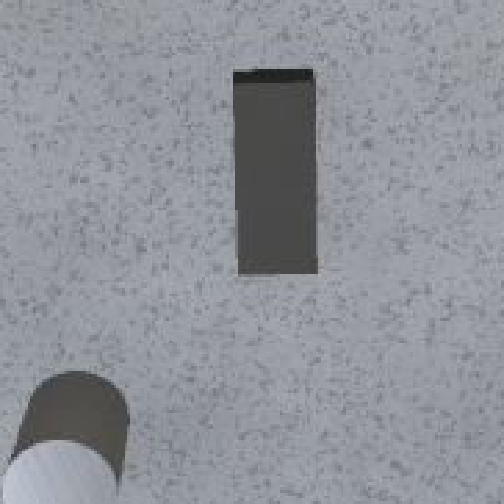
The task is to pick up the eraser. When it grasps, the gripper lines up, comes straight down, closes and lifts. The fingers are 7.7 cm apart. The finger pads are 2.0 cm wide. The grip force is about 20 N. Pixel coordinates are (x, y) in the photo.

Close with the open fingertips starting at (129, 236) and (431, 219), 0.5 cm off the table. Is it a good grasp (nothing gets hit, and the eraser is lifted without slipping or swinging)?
Yes
